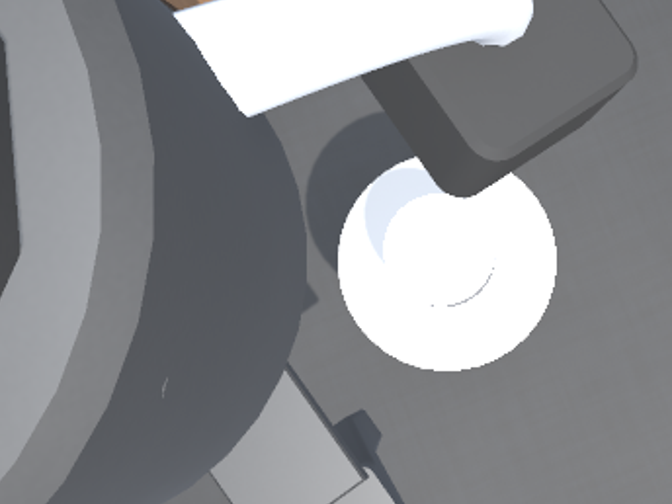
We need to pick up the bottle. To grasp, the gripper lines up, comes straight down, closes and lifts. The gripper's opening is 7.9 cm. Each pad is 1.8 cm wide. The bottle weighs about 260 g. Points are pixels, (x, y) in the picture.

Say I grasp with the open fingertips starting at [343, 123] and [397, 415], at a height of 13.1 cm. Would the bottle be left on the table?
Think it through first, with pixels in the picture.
Way in: clear.
The fingers overlap it by 2.0 cm from their tips.
They meet a corner or a slope.
That's too steep for friction to hold.
Answer: Yes.
